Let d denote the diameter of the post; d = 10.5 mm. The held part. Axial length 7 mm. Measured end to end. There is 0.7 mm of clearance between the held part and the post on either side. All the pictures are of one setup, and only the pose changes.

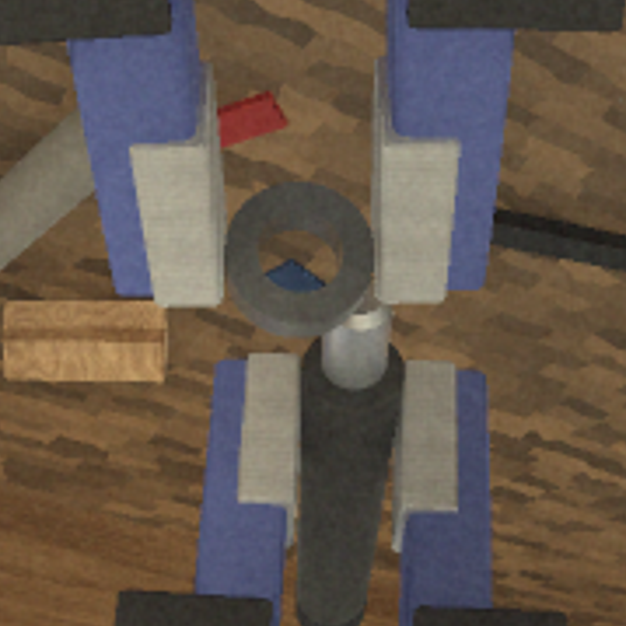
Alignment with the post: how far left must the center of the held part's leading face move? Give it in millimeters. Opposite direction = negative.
-9

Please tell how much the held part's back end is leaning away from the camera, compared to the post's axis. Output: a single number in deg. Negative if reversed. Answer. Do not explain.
-18.6

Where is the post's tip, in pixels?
[359, 294]

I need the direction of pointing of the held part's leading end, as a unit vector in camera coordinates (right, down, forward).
[0.02, 0.19, 0.98]

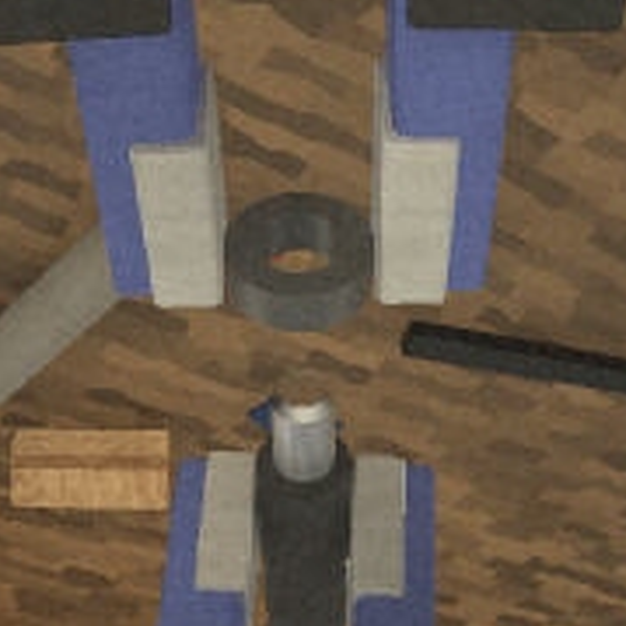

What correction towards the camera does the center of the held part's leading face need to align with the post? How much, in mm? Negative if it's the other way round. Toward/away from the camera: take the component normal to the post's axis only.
0

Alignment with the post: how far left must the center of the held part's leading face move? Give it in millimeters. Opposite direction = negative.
0

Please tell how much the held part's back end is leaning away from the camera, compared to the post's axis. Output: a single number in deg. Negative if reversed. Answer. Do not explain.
0.0

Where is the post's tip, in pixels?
[302, 390]

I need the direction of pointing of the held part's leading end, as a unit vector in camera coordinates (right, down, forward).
[0.09, 0.60, 0.79]

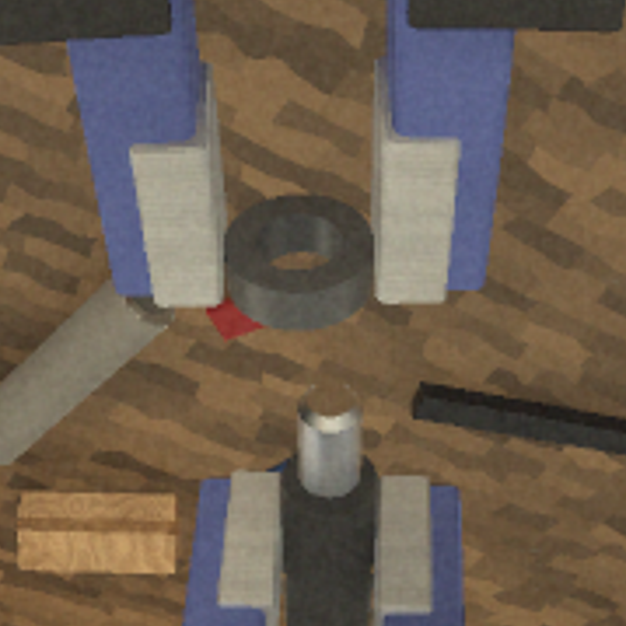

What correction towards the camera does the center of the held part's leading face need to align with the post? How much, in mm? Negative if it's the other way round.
0

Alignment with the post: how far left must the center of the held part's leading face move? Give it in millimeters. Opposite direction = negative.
-4

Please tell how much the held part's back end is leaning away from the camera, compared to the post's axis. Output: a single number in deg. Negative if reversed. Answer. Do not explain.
-1.7

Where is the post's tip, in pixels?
[330, 400]

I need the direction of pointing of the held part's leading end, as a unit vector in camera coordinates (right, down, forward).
[0.11, 0.64, 0.76]

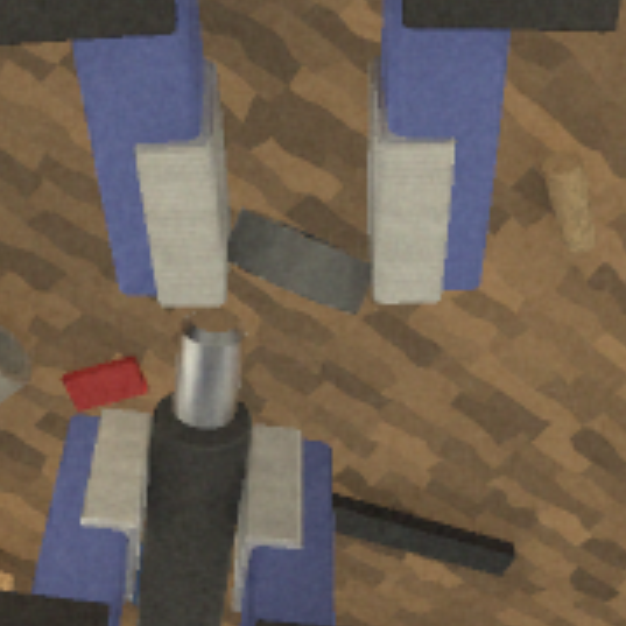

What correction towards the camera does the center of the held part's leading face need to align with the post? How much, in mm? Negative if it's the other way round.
-13

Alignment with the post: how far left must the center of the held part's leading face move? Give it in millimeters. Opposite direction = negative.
10

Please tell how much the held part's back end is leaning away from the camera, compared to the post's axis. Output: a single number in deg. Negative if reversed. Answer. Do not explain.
26.6

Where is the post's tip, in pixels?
[214, 319]

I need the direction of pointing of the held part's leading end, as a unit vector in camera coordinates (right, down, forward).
[-0.38, 0.90, 0.23]

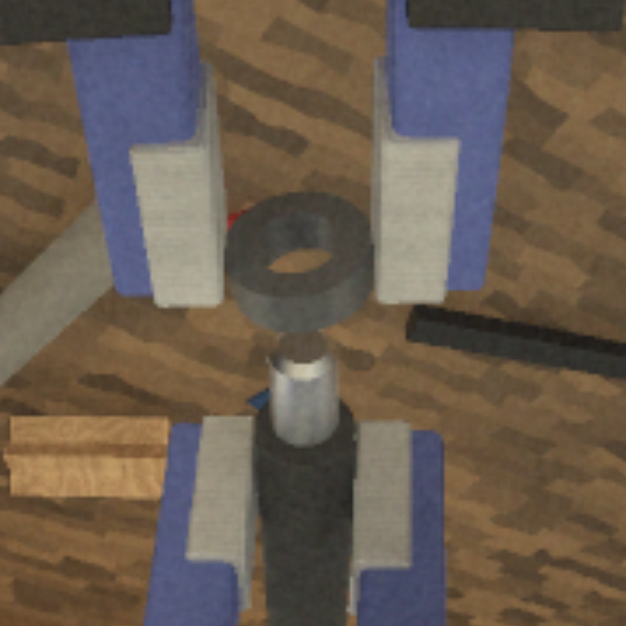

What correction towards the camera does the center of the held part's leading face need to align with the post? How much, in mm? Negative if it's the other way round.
2

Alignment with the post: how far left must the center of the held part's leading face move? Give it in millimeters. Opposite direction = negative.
0

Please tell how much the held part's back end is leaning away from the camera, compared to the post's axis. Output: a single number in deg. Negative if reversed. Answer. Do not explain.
-0.6

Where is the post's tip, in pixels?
[302, 345]

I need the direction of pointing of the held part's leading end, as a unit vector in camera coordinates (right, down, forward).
[0.21, 0.59, 0.78]

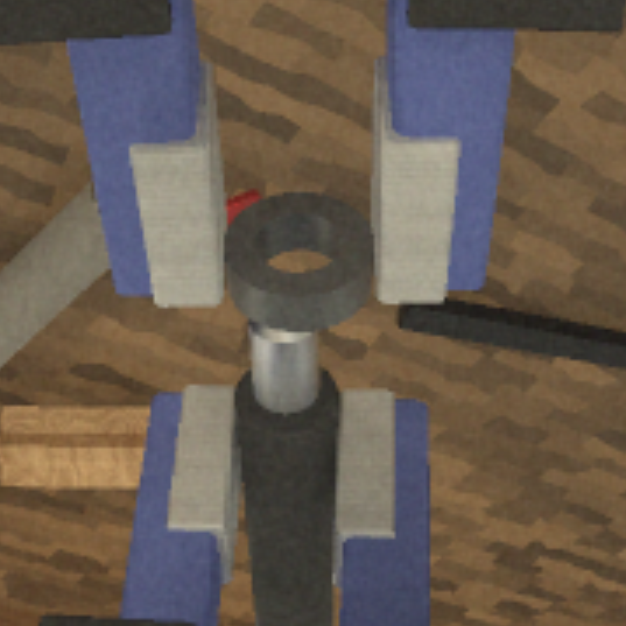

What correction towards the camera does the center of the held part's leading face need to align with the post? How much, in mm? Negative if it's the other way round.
0

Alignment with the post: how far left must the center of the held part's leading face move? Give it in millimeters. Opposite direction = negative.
3

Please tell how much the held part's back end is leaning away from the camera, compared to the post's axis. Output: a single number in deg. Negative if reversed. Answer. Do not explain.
0.0

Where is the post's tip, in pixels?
[282, 309]

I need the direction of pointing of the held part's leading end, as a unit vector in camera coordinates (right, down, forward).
[0.09, 0.60, 0.79]

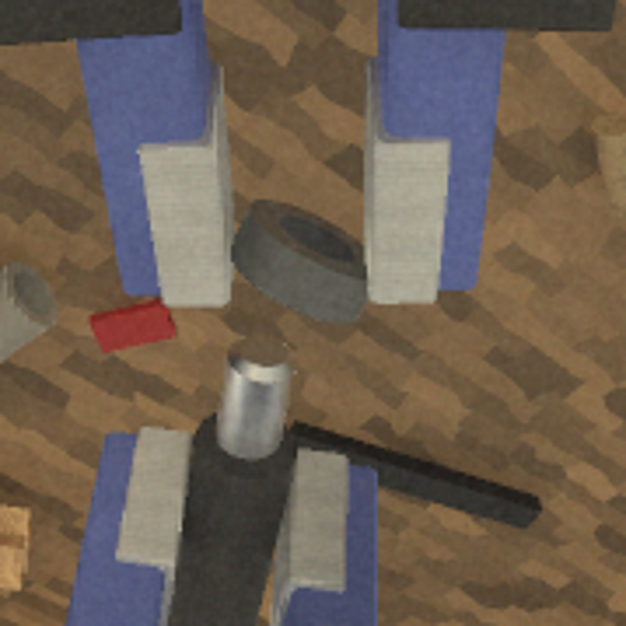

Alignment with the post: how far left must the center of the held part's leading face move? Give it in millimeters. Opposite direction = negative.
2

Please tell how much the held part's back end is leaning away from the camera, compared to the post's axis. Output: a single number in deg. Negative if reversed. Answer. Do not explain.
17.1

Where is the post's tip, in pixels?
[263, 350]

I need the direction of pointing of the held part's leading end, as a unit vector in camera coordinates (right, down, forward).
[-0.41, 0.78, 0.47]
